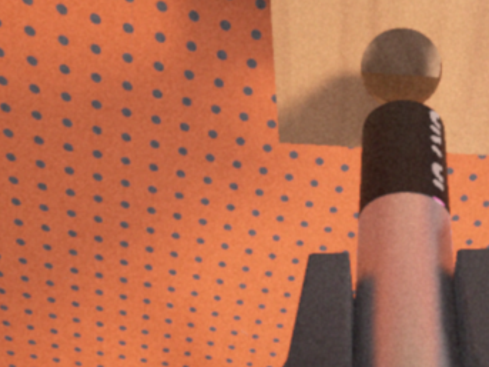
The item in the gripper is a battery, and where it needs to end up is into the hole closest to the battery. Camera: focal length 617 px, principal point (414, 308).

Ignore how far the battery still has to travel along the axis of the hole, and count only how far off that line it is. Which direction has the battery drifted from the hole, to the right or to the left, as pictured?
It has drifted to the left.
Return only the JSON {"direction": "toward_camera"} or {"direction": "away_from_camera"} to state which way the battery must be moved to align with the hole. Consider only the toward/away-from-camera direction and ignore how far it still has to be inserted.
{"direction": "toward_camera"}
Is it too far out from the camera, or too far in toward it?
Too far out from the camera, 5.0 mm.
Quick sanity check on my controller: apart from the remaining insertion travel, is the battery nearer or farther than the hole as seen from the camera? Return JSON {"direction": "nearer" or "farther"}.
{"direction": "farther"}
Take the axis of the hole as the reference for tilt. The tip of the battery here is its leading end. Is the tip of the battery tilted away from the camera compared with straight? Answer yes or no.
no
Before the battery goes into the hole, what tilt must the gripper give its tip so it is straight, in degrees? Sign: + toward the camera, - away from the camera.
-15°
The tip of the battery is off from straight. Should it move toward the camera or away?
away
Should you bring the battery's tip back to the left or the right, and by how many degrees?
The left, 3°
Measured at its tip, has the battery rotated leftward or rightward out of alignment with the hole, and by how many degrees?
Rightward, 3°
